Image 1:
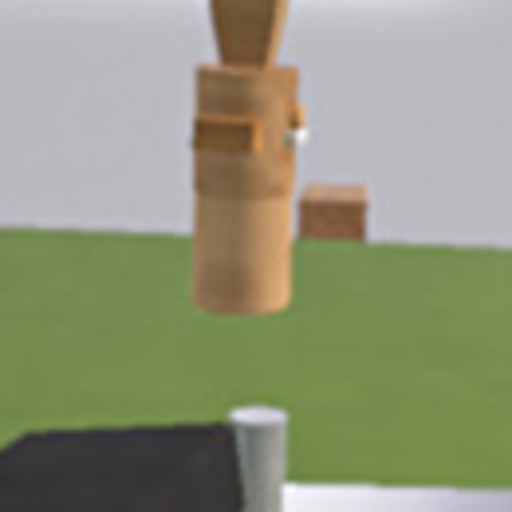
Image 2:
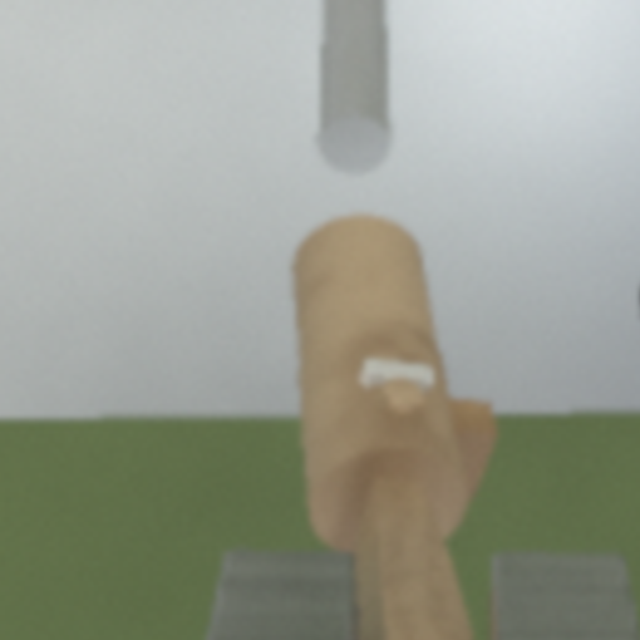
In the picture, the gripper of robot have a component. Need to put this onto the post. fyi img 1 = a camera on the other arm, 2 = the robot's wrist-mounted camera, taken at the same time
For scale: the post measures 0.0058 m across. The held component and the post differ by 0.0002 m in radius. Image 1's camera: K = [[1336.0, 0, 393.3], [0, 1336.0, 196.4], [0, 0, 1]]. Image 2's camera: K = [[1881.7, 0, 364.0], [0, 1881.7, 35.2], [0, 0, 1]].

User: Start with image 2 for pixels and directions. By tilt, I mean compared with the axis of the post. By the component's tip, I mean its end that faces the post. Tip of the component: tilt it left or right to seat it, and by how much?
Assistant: Right by 4.8°

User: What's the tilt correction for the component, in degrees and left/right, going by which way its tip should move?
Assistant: 4.8° right

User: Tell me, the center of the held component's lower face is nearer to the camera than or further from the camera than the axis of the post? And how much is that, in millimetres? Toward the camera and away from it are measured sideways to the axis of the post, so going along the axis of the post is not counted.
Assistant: 2 mm further
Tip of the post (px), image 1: (258, 415)
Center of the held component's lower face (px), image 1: (240, 303)
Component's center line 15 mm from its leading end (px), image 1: (244, 158)
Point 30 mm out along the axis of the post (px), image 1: (268, 125)
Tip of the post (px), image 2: (354, 145)
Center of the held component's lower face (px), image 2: (356, 263)
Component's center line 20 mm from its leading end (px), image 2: (382, 458)
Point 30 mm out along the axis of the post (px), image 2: (354, 415)
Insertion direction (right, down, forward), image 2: [0.00, -0.55, 0.84]
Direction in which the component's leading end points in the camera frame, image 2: [-0.09, -0.54, 0.83]
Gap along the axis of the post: 12 mm
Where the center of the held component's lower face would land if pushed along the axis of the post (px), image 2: (356, 168)
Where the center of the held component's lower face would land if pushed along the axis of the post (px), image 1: (236, 415)
